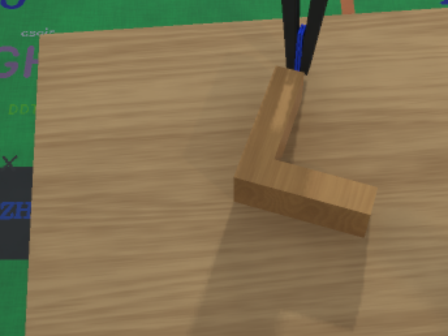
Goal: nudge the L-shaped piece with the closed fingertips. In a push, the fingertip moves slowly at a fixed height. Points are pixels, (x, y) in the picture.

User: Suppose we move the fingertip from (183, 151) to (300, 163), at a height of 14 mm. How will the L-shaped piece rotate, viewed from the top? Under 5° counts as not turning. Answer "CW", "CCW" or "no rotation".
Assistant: no rotation
